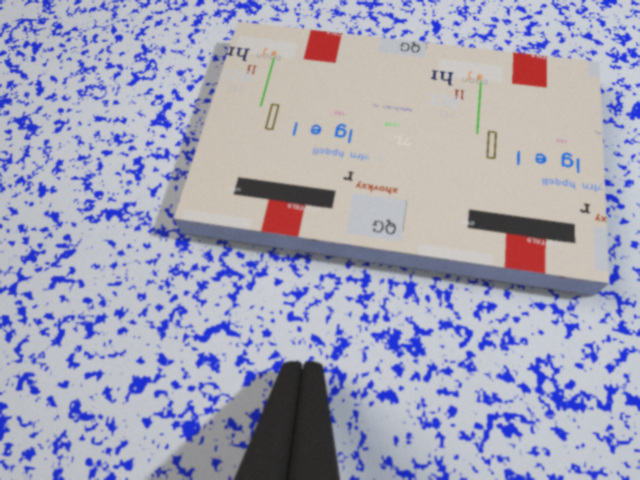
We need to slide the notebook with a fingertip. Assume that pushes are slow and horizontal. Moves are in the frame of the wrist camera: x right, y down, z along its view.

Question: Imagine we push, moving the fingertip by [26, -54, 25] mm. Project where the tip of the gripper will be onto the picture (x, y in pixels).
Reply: [384, 185]

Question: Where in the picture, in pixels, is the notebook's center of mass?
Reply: [397, 145]

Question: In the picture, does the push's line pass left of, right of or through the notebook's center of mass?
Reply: Through it

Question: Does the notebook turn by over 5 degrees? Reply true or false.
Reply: false

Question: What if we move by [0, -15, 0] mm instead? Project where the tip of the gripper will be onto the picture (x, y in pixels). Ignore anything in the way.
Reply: [302, 316]

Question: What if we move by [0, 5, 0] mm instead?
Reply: [302, 387]
